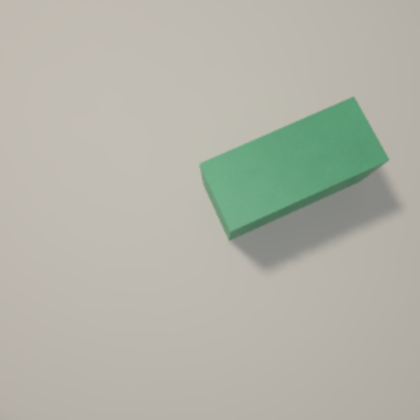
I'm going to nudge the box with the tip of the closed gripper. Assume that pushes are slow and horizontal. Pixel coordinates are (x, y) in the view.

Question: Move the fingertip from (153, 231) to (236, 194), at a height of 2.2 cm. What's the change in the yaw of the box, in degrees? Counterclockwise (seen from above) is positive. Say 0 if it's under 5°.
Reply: 0
